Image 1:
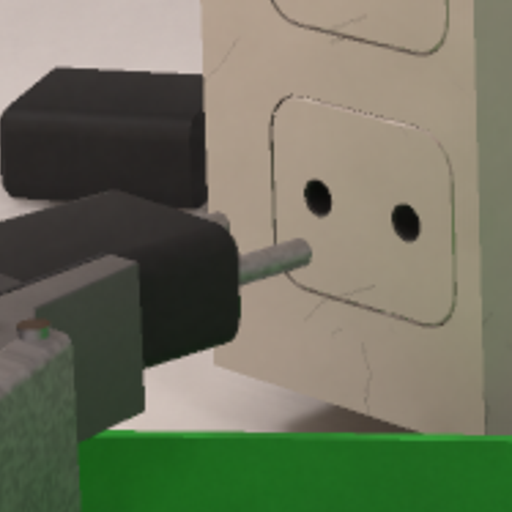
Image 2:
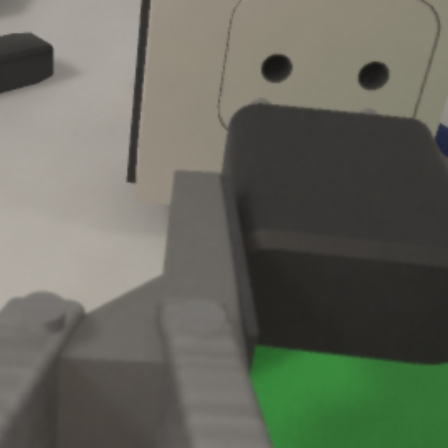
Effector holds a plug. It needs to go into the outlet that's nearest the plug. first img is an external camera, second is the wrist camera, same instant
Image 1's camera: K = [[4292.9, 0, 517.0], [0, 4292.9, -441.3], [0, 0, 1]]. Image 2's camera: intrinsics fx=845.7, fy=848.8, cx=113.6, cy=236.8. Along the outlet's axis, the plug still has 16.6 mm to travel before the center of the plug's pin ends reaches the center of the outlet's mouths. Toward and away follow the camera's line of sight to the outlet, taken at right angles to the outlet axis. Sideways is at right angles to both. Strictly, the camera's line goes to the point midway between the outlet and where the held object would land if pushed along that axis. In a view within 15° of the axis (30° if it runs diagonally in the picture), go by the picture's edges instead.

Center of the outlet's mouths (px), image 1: (361, 210)
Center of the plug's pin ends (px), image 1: (263, 237)
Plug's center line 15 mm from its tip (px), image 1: (186, 260)
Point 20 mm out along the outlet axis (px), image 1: (268, 243)
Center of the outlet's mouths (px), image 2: (325, 72)
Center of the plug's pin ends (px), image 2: (313, 113)
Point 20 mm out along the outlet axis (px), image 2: (343, 119)
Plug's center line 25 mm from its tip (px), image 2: (327, 182)
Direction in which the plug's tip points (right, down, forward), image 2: [0.11, -0.55, 0.83]
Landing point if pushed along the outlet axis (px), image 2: (300, 74)
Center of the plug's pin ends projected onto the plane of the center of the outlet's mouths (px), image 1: (340, 210)
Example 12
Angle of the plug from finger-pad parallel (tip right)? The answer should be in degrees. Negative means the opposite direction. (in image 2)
+5
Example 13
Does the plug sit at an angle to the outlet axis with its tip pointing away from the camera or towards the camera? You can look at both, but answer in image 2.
Away
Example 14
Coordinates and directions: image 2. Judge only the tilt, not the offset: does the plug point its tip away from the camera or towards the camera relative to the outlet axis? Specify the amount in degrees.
3° away
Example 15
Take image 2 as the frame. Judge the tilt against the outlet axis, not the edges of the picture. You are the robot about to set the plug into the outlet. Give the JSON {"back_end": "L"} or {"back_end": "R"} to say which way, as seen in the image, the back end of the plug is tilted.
{"back_end": "L"}
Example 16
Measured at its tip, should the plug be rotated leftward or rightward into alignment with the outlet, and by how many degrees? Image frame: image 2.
Leftward, 3°
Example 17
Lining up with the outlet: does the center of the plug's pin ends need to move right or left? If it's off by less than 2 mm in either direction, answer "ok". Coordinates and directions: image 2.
Right
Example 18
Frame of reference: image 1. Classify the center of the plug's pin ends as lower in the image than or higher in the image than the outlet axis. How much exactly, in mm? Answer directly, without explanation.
1.1 mm higher
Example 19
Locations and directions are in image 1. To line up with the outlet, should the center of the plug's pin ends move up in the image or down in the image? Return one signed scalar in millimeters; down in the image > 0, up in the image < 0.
+1.1
